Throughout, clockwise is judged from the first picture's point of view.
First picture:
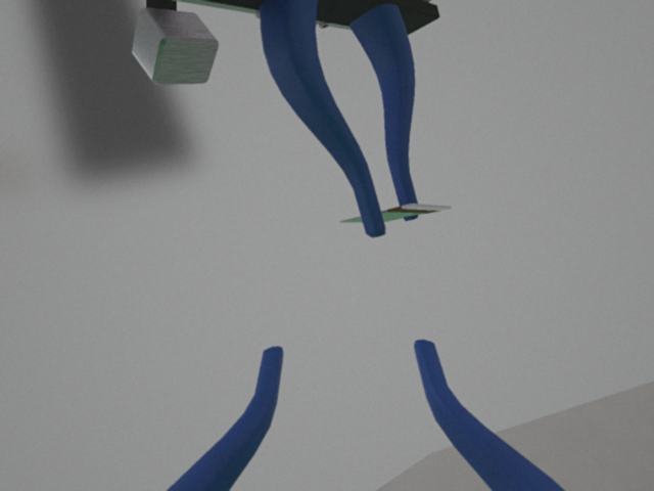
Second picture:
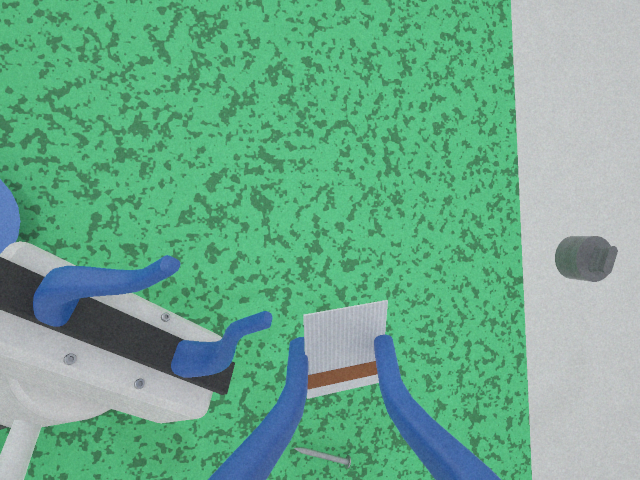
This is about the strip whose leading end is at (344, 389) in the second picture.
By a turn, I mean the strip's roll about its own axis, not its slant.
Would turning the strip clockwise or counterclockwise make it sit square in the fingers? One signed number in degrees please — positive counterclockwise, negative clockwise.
+15
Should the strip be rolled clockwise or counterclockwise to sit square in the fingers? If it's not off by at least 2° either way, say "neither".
counterclockwise
